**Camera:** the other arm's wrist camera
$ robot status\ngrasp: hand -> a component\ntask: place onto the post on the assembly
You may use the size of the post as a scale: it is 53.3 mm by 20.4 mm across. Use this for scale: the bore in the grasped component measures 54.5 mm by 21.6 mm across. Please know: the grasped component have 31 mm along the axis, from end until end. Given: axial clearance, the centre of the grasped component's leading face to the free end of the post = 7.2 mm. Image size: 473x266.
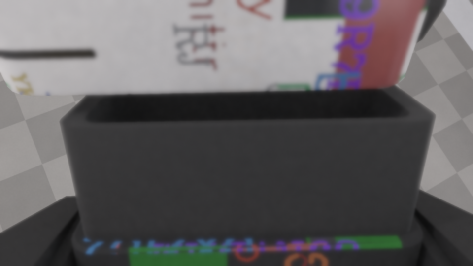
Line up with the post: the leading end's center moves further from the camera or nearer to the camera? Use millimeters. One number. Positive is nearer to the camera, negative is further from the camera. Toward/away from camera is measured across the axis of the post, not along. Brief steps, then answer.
Leading end at x=208, y=48, post at x=245, y=99
Gap along the axis ≈ 7.2 mm
Pushed straight on, it lands at x=210, y=90
Its miss has a component of 9.1 px further from the camera
Scale that way ≈ 1.93 px/mm
Offset = 9.1 / 1.93 = 4.7 mm
So: 4.7

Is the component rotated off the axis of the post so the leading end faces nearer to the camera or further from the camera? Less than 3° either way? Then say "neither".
Further

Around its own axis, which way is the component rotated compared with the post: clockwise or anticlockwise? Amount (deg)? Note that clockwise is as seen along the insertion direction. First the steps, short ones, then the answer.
Across its leading end, its midline runs from x=30, y=52 to x=386, y=44
Matched to the post, that would run from x=30, y=52 to x=386, y=44
So it's rolled about 0°
So: 0°

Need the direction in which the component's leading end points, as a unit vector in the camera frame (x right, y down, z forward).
[0.02, 0.76, 0.65]

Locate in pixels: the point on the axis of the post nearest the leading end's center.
x=245, y=54
